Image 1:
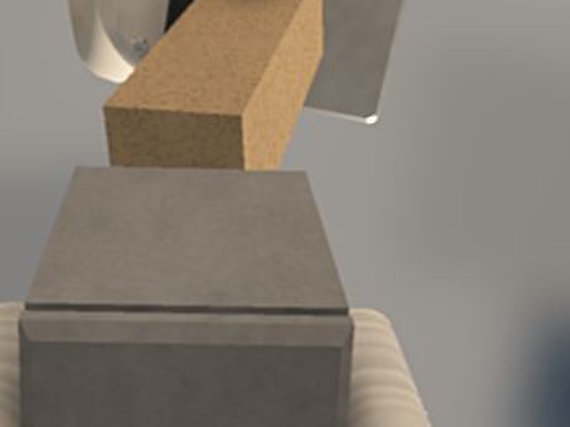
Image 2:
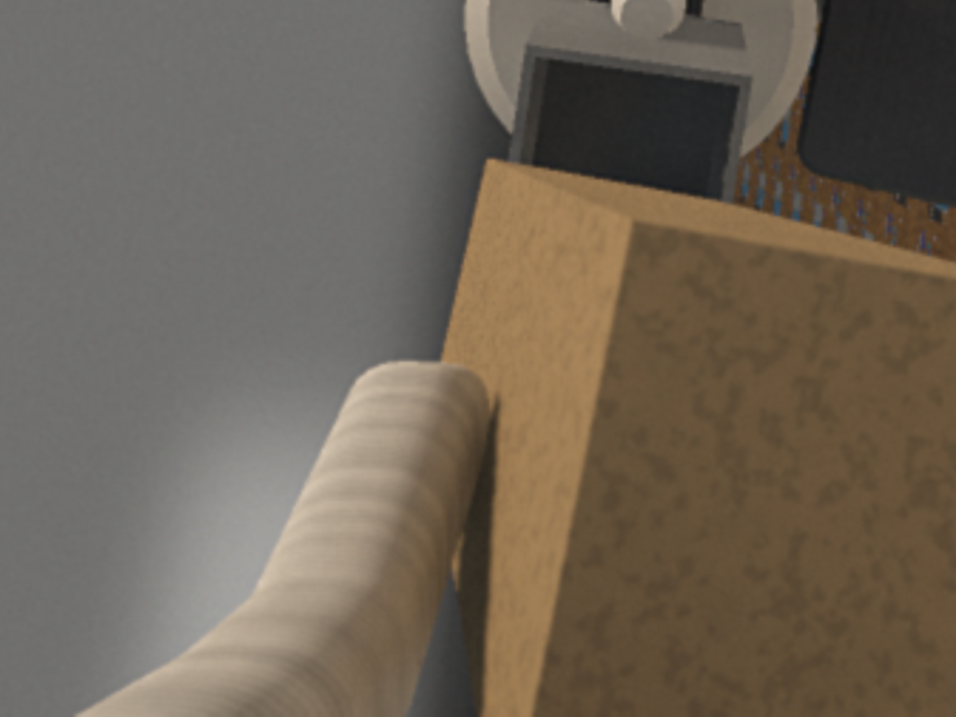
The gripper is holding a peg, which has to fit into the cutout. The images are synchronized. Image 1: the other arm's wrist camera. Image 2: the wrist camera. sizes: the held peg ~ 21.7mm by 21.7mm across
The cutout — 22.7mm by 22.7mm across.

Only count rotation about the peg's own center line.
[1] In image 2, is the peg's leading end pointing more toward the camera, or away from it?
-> away
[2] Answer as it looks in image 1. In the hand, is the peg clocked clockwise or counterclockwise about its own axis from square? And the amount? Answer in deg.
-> counterclockwise, 9 degrees
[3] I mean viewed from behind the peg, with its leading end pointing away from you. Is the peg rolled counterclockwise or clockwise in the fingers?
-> clockwise
